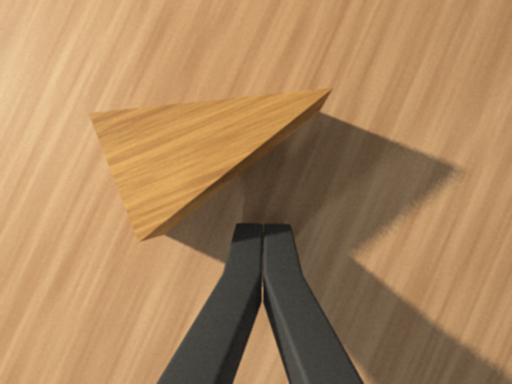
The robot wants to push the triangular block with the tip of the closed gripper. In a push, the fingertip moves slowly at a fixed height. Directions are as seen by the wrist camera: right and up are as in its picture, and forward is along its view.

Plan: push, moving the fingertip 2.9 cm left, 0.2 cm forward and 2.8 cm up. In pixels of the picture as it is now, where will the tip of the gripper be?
(170, 147)

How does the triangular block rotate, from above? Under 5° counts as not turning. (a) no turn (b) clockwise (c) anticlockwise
b
